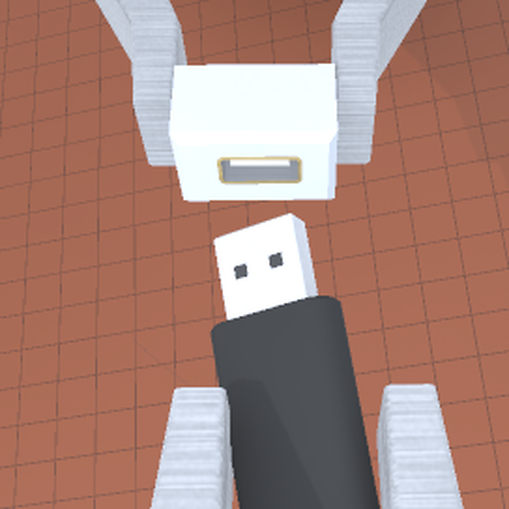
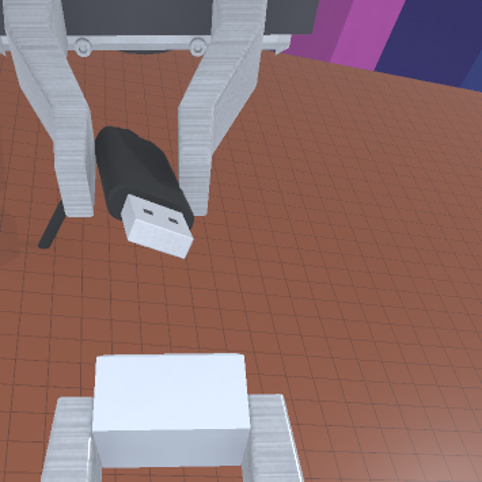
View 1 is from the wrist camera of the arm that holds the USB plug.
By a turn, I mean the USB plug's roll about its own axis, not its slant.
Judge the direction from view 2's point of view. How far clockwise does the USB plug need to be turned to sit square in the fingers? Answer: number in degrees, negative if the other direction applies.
-24

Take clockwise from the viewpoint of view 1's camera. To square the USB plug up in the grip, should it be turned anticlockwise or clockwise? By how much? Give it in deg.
24° clockwise

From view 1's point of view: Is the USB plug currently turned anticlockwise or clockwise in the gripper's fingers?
Anticlockwise

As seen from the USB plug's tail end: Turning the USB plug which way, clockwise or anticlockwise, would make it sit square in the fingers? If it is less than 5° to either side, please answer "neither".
Clockwise
